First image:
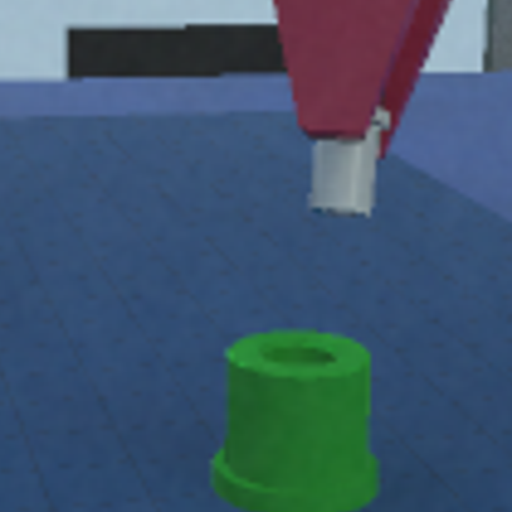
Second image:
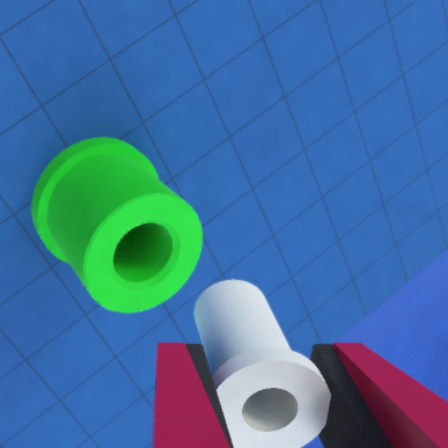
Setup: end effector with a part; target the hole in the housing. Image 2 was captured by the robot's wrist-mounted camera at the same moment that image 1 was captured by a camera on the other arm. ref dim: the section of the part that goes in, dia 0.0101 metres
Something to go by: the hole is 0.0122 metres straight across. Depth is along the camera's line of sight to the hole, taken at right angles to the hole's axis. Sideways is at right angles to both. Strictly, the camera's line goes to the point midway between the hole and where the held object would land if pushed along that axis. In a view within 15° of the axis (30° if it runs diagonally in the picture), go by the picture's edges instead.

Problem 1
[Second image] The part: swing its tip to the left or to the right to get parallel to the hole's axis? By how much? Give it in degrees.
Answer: left, 16 degrees

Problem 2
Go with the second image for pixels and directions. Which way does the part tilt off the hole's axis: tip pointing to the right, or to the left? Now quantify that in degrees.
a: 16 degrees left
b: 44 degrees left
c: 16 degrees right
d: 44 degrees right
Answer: c

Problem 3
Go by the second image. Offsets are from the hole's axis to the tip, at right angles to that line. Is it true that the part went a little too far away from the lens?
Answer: No

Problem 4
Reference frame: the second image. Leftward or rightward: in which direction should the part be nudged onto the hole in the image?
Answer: Leftward

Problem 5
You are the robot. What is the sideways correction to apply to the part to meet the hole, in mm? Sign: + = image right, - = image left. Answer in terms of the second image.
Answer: -4 mm
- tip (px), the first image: x=340, y=213
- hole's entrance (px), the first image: x=299, y=352
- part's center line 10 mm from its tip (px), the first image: x=345, y=153
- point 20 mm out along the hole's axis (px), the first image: x=303, y=237
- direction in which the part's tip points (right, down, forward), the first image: [-0.10, 0.99, -0.13]
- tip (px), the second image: x=230, y=310
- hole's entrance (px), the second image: x=146, y=256
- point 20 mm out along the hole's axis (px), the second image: x=209, y=325
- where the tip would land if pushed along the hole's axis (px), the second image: x=146, y=226
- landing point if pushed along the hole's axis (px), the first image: x=334, y=355

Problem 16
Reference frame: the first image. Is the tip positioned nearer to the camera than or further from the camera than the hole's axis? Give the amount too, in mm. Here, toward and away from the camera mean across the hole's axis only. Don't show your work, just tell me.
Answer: nearer, 1 mm
